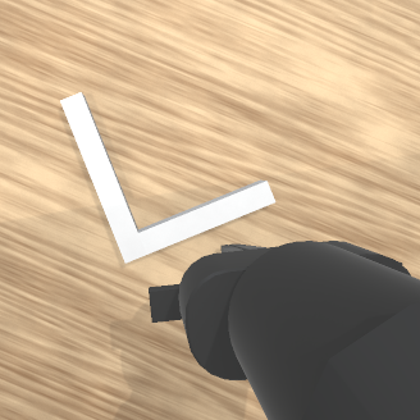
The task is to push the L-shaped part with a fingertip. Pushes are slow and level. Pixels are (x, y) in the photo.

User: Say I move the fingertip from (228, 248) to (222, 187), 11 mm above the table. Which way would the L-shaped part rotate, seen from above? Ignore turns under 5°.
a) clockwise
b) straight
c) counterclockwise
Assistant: c

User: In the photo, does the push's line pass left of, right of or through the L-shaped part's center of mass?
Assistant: Right of it

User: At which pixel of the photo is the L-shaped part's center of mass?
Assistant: (148, 194)

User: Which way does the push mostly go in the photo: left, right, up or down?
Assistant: up
